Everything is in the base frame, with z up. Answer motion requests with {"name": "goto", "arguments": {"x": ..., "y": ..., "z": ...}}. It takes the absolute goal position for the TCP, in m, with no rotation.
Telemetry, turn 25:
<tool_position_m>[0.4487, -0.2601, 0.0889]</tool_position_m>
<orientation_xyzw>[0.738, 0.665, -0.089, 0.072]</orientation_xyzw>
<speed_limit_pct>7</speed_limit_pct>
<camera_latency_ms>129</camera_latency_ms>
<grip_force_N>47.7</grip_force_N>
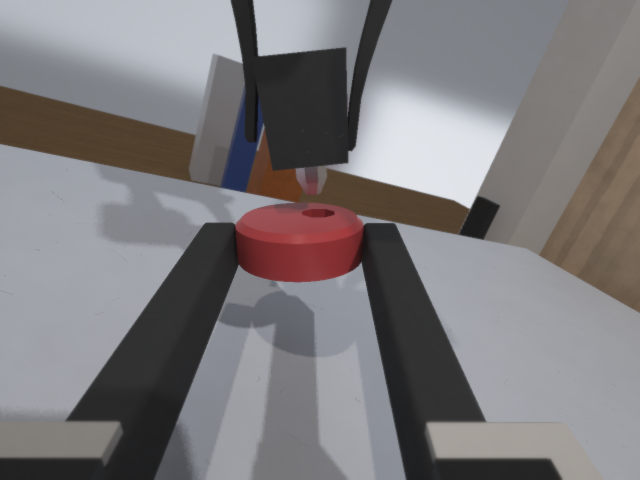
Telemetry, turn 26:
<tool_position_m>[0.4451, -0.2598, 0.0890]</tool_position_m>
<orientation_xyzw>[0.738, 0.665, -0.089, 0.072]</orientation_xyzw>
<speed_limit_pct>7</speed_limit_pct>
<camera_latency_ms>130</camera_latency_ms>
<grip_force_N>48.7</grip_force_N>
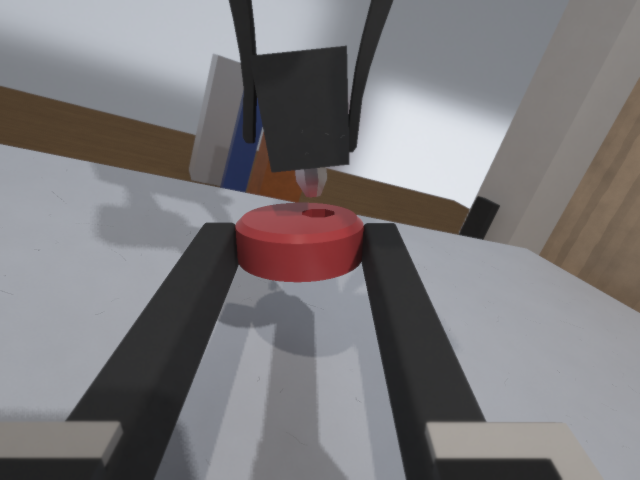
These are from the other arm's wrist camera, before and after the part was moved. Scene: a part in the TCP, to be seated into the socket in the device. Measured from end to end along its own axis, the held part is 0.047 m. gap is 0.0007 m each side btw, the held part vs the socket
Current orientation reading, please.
[0.738, 0.665, -0.089, 0.072]

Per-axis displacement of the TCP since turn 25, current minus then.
[-0.0036, 0.0003, 0.0001]

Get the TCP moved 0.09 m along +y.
{"name": "goto", "arguments": {"x": 0.4451, "y": -0.1698, "z": 0.0890}}
